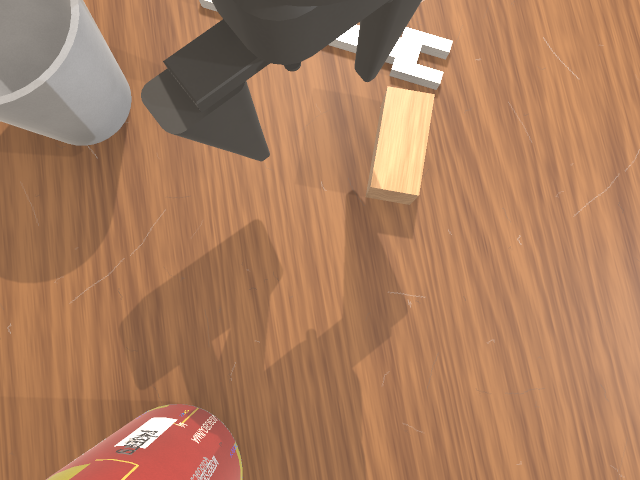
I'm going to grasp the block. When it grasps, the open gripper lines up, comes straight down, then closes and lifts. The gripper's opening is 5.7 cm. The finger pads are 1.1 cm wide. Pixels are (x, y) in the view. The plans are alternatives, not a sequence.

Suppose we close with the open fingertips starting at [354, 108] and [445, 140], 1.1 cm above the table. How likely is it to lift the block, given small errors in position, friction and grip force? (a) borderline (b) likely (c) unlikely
b

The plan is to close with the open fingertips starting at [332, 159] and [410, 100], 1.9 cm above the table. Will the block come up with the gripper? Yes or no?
No

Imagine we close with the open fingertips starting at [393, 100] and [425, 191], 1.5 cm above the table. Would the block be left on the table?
Yes.
